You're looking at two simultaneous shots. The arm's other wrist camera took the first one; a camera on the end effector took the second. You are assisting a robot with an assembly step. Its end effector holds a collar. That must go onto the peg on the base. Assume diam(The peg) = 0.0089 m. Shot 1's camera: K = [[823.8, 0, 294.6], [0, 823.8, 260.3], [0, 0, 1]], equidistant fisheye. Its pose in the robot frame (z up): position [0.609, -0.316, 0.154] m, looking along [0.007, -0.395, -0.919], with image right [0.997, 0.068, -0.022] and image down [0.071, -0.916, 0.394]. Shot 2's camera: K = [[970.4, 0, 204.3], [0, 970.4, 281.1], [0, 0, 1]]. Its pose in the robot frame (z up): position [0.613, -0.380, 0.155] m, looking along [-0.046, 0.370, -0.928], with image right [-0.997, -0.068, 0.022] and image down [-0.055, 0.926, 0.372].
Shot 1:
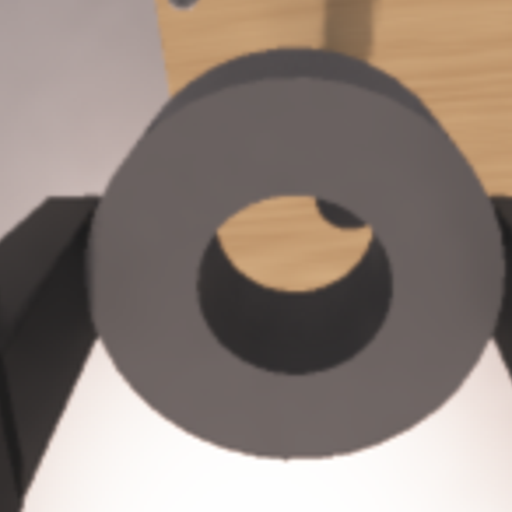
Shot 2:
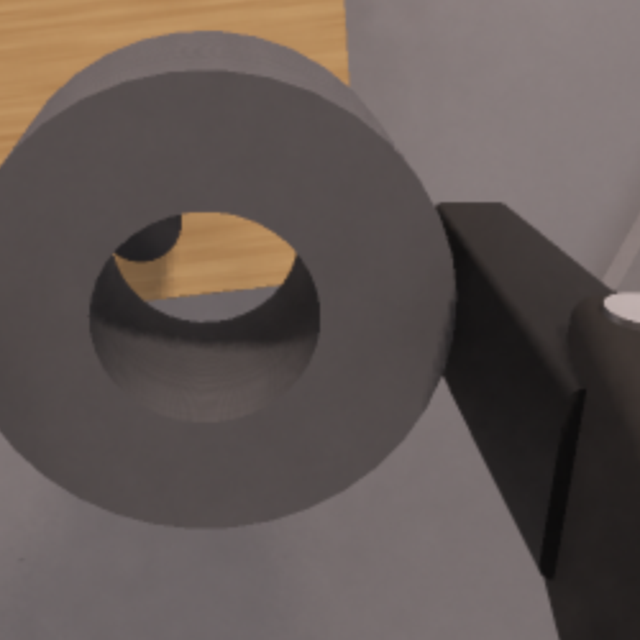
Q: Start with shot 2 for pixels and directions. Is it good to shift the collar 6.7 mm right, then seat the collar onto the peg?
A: Not yet. That move goes the wrong way. Shift the collar 6.7 mm left. Then push it straight on.
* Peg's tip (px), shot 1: (350, 196)
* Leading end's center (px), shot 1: (295, 218)
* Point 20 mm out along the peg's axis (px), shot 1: (358, 260)
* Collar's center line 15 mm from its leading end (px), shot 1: (295, 269)
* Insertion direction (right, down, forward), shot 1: [0.02, -0.39, 0.92]
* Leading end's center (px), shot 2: (204, 237)
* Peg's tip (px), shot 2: (139, 222)
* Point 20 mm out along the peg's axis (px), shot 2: (130, 296)
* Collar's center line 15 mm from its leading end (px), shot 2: (204, 297)
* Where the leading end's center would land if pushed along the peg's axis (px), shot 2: (203, 217)
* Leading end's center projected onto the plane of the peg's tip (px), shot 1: (296, 200)
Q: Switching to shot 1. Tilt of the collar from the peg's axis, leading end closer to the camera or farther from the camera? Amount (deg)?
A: Farther, 1°
